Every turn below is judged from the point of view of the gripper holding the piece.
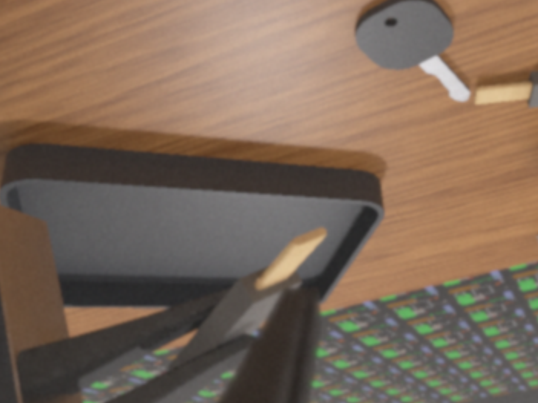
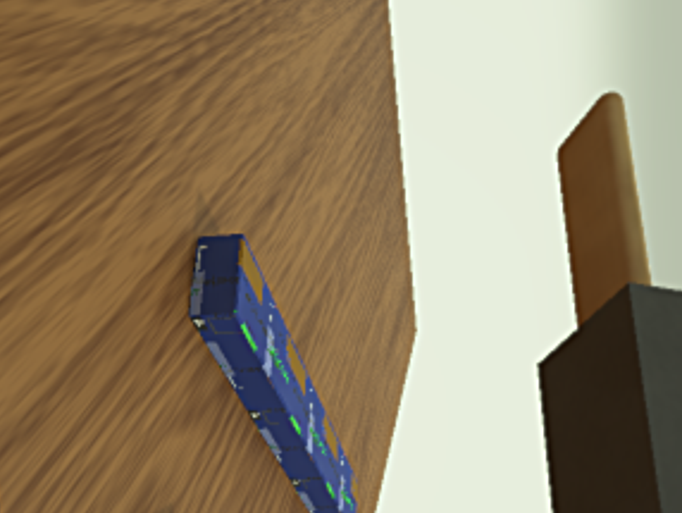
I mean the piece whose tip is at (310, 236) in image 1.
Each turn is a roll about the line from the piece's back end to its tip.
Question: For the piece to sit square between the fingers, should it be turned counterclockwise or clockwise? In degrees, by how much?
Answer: Counterclockwise, 13°
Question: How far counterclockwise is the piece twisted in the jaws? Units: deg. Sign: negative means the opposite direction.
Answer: -13
